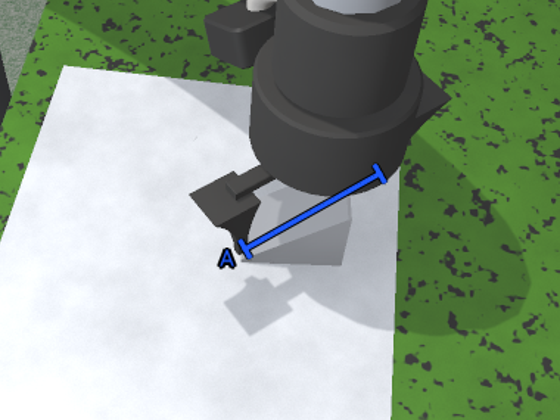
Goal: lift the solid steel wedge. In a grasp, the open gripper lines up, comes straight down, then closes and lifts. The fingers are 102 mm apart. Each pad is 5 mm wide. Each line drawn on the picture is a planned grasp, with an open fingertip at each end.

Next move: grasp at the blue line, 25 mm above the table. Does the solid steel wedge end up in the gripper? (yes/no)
no
